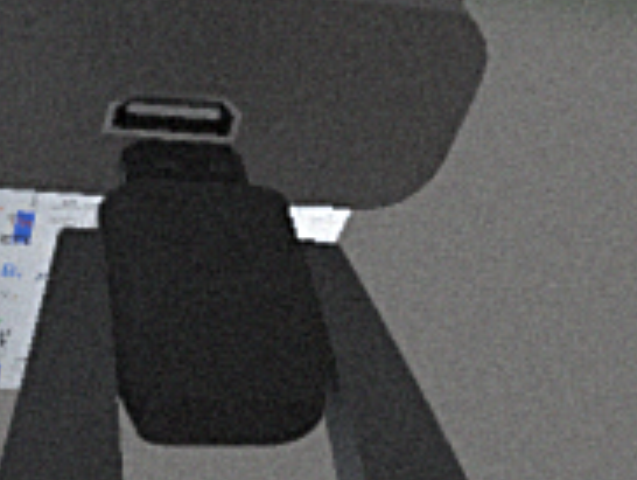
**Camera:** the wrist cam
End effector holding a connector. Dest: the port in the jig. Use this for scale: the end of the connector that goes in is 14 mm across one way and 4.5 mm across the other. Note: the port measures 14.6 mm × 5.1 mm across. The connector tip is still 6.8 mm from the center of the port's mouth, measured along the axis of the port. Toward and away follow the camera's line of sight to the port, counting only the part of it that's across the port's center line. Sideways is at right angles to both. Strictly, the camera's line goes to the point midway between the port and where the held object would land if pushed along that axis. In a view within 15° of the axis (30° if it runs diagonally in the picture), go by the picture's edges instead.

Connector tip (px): (181, 154)
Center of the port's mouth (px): (175, 115)
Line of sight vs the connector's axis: 43°
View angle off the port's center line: 40°
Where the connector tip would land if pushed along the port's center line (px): (173, 116)
